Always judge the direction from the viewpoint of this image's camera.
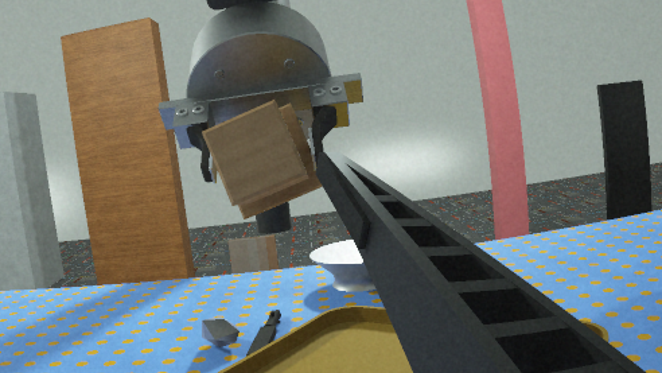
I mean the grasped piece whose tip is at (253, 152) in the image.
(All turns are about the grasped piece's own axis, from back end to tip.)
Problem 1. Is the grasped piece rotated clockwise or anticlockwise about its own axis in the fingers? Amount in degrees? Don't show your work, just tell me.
anticlockwise, 16°

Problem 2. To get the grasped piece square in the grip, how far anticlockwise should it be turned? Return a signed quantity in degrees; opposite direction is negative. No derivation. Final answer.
-16
